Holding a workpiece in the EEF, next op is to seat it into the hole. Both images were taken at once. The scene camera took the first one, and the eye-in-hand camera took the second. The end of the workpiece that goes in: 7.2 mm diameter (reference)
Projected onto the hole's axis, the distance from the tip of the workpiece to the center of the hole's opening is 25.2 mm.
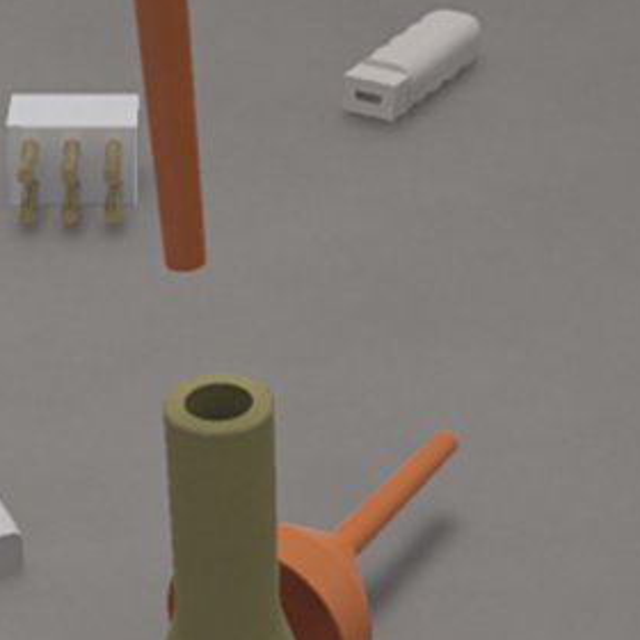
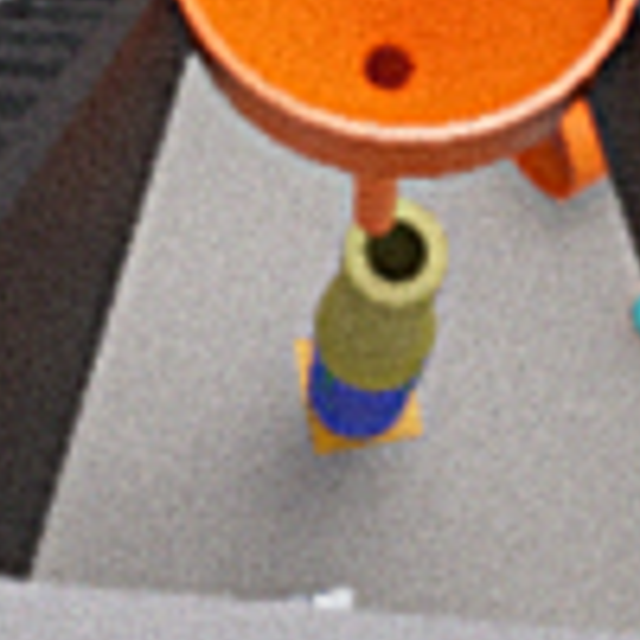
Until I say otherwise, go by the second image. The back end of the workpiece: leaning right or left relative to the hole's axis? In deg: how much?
1° left
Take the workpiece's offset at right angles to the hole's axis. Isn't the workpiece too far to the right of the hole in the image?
No
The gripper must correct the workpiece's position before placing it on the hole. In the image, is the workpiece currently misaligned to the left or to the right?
To the left
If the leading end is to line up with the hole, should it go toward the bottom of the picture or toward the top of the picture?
up
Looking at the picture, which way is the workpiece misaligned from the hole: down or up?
Down
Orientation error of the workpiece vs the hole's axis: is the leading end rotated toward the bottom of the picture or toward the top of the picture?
down
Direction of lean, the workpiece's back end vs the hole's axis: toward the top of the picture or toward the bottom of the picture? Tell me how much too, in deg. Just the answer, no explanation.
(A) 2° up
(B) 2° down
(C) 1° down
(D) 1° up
A
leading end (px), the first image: (185, 261)
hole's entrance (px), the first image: (218, 401)
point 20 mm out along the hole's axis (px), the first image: (213, 279)
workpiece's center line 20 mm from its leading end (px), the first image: (172, 124)
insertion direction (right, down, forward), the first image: [0.08, 0.79, 0.60]
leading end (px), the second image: (373, 213)
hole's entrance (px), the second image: (396, 250)
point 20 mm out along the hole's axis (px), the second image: (406, 213)
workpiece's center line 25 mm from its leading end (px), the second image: (379, 148)
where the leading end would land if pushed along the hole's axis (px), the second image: (363, 260)
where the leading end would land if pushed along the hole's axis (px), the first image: (193, 417)
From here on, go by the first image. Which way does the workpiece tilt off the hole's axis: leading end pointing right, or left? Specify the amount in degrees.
2° right
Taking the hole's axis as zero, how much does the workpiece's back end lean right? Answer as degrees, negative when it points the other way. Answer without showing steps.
-2
